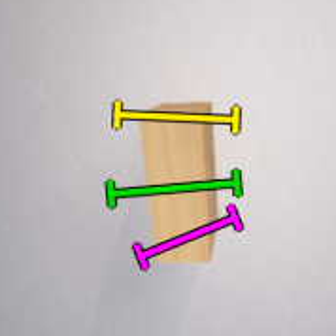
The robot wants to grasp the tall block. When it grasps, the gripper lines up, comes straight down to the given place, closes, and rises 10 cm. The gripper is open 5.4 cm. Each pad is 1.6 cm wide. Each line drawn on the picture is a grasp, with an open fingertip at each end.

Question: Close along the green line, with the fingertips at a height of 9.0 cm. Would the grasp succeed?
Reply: No.
